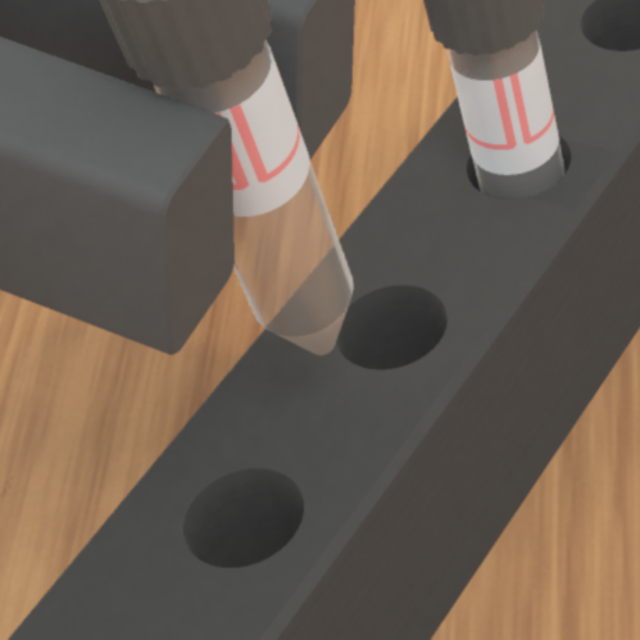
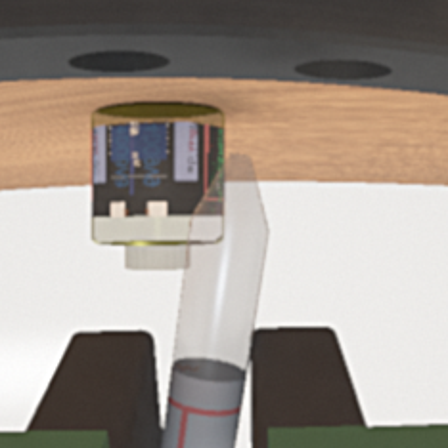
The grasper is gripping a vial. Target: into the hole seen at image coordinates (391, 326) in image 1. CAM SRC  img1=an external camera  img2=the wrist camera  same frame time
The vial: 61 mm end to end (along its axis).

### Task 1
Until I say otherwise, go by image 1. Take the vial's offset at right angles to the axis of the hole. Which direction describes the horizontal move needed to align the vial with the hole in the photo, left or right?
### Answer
Right
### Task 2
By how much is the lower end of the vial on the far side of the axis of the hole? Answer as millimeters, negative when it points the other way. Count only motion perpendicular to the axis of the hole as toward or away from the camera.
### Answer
-11
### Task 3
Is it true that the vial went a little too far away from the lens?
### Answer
No
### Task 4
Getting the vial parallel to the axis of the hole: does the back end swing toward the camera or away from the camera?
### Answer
away
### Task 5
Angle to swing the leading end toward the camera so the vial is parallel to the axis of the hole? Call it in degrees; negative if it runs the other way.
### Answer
+9
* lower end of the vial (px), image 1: [322, 344]
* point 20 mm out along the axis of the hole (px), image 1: [354, 202]
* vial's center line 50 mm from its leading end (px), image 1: [198, 32]
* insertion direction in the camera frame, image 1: [0.14, 0.73, 0.66]
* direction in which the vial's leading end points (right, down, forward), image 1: [0.13, 0.63, 0.77]
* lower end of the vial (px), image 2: [240, 154]
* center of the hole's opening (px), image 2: [343, 70]
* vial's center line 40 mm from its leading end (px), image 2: [200, 433]
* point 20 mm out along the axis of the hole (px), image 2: [341, 217]
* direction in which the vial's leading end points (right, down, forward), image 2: [0.14, -0.95, -0.28]
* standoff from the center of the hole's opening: 12 mm
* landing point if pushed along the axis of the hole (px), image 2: [241, 68]
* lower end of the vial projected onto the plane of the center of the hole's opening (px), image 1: [346, 416]
